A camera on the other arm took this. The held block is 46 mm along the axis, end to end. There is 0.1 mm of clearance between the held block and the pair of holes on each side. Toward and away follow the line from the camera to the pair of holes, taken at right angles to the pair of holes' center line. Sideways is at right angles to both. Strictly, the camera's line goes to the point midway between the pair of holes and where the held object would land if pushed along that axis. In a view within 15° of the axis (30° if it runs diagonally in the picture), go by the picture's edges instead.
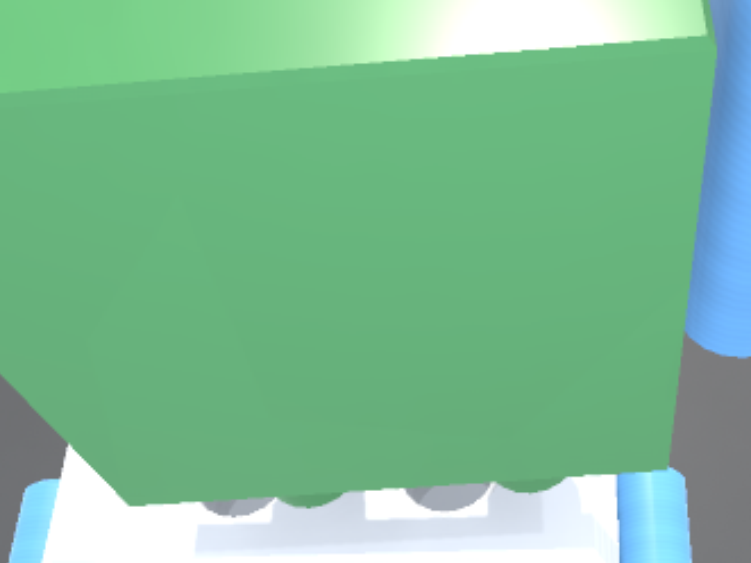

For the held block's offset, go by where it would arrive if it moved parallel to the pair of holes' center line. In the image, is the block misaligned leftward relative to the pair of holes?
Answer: No
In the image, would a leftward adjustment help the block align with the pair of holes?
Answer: Yes
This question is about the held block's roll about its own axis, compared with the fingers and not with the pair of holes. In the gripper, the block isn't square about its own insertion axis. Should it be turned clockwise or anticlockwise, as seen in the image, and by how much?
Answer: clockwise, 1.9°
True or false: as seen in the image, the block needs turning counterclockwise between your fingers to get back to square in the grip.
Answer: False
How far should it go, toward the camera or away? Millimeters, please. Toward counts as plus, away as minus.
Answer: -3.6 mm
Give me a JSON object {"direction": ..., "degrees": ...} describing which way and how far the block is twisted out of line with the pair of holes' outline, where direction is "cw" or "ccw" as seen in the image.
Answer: {"direction": "ccw", "degrees": 1.8}
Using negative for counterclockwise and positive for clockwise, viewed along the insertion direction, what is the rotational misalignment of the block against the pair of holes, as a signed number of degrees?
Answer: -1.8°
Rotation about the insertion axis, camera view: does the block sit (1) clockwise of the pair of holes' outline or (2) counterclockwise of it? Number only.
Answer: 2
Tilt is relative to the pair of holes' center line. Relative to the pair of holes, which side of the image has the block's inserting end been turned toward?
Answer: Right
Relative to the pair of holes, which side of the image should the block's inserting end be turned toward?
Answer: Left
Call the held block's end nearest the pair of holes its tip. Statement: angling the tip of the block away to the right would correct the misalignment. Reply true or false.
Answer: false
